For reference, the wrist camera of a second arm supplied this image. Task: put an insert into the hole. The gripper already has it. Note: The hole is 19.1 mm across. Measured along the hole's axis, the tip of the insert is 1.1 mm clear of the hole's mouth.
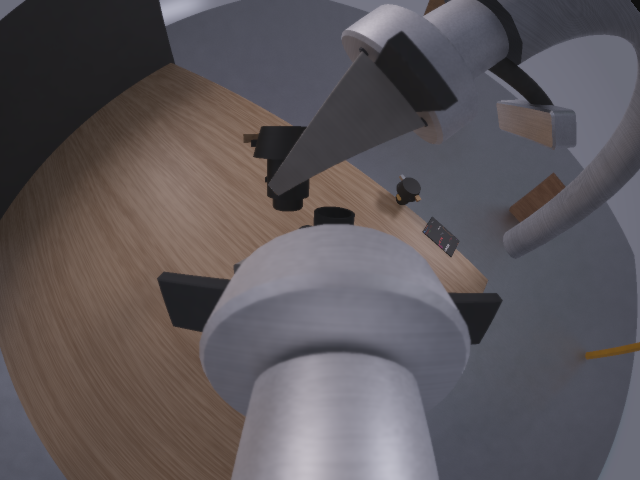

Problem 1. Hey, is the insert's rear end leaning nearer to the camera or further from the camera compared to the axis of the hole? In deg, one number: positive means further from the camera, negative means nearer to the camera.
0
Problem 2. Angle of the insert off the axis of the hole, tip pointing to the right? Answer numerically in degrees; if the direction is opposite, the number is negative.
0
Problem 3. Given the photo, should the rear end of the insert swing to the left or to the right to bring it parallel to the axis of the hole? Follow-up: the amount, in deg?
0°
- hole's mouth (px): (334, 212)
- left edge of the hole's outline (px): (317, 211)
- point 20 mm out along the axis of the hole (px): (337, 176)
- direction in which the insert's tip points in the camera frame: [-0.05, 0.90, 0.44]
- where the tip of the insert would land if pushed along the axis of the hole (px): (287, 209)
